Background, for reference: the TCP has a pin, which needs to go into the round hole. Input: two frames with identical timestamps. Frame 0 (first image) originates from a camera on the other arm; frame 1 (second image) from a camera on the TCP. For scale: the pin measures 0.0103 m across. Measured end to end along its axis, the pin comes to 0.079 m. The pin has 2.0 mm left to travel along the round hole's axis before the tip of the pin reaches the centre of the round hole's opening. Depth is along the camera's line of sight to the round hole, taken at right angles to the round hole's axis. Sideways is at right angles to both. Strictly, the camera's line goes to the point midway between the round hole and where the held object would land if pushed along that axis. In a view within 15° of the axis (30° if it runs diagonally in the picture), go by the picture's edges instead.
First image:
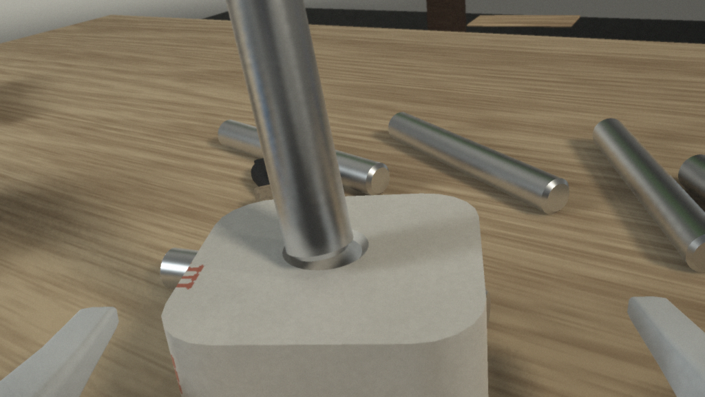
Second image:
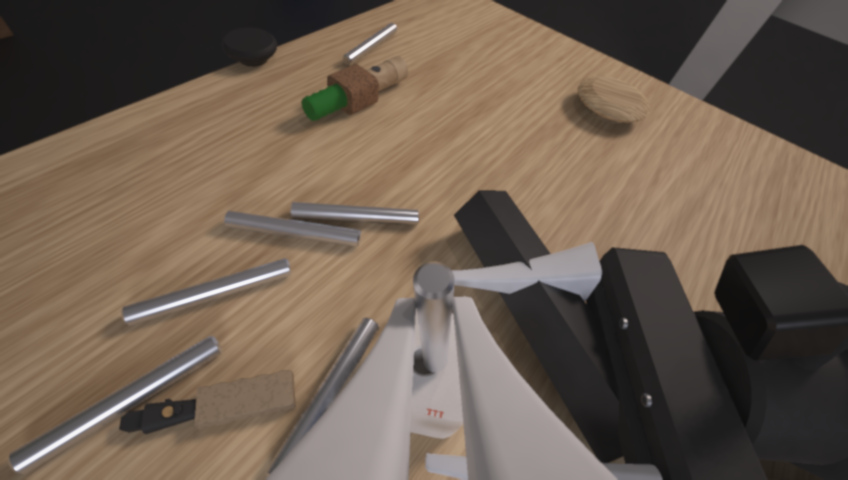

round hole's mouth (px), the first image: [325, 247]
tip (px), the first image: [321, 250]
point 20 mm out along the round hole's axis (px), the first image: [309, 126]
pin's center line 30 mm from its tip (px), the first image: [276, 49]
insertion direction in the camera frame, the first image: [0.10, 0.90, 0.42]
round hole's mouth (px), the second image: [424, 360]
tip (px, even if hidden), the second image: [435, 360]
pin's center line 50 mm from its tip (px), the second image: [434, 318]
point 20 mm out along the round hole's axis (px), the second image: [431, 342]
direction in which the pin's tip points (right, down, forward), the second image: [0.03, 0.51, 0.86]
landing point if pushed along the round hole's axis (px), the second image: [434, 361]
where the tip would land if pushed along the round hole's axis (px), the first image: [322, 262]
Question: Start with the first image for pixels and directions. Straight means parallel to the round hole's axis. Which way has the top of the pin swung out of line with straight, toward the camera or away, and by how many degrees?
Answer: Away from the camera, 9°
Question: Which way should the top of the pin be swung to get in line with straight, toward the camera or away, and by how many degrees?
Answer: Toward the camera, 9°
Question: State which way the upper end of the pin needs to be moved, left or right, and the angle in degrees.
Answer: Right, 5 degrees
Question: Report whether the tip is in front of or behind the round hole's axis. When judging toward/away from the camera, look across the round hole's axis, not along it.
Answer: in front
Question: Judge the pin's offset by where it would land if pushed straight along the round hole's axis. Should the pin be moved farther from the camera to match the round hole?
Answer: Yes
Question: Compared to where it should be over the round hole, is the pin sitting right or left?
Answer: left
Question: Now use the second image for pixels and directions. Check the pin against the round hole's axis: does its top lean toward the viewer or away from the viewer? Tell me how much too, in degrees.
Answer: toward, 8°
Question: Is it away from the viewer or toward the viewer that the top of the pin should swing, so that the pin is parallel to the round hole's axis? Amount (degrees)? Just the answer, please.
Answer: away, 8°
